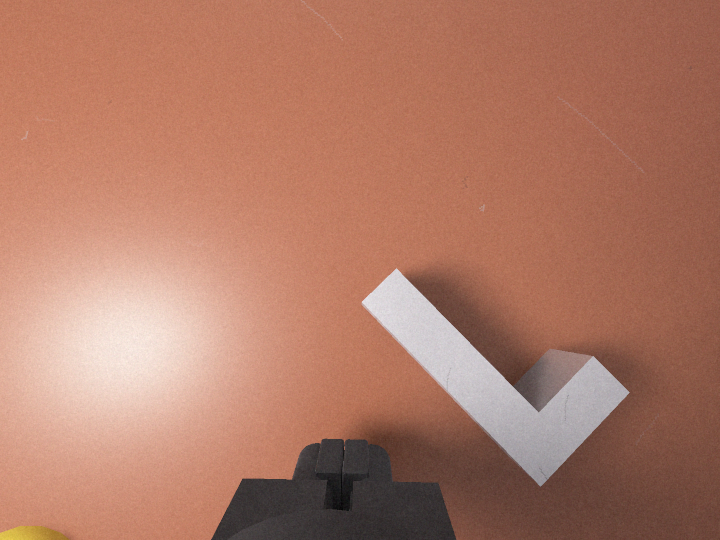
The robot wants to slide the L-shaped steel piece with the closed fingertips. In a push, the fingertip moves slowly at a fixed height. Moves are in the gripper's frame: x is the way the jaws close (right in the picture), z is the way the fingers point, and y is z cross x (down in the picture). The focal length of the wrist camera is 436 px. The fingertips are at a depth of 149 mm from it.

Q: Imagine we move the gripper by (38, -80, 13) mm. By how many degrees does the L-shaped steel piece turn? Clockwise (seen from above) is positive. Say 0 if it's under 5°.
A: 49

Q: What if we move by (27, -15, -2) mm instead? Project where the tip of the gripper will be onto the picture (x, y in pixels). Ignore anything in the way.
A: (423, 437)
